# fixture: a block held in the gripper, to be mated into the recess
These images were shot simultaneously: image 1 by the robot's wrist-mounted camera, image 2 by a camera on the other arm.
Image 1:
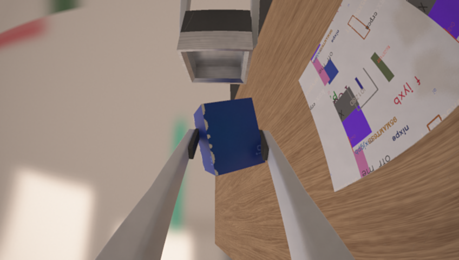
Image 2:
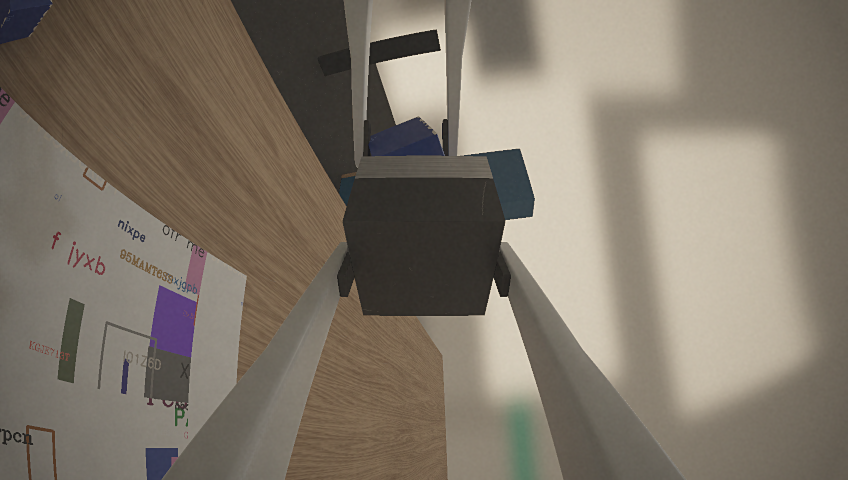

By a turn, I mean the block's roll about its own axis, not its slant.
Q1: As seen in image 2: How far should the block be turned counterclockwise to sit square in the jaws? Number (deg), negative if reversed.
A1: -19
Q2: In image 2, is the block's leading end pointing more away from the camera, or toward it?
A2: Toward
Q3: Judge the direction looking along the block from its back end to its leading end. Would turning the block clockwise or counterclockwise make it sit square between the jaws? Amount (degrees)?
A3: Counterclockwise, 19°
